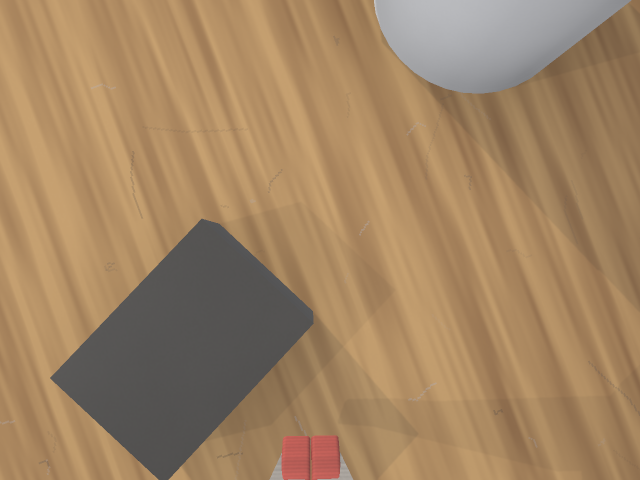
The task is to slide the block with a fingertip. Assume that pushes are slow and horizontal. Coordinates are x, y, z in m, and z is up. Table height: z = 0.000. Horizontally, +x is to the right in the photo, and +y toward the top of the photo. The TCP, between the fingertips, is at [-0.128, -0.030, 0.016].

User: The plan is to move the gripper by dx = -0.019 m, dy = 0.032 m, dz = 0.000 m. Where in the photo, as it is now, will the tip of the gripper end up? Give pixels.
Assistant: [246, 339]

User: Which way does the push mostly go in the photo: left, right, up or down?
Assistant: up

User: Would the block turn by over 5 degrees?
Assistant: Yes.

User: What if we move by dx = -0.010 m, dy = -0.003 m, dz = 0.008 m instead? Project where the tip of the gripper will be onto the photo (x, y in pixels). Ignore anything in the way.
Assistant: [275, 470]

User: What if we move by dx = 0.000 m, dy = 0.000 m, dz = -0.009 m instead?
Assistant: [310, 433]

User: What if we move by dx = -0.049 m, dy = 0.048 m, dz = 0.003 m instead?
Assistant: [143, 284]

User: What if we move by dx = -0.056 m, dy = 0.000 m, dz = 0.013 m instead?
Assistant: [101, 470]

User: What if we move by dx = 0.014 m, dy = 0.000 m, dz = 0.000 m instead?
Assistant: [357, 444]
